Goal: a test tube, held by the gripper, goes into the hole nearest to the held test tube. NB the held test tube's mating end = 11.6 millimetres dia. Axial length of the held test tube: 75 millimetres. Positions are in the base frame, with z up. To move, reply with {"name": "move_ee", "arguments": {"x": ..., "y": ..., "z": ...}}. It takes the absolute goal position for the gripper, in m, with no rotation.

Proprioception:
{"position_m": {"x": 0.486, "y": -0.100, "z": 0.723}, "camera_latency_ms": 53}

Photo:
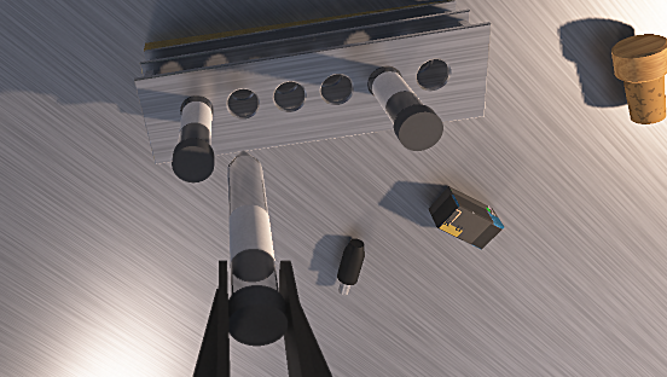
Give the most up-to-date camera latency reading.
53 ms
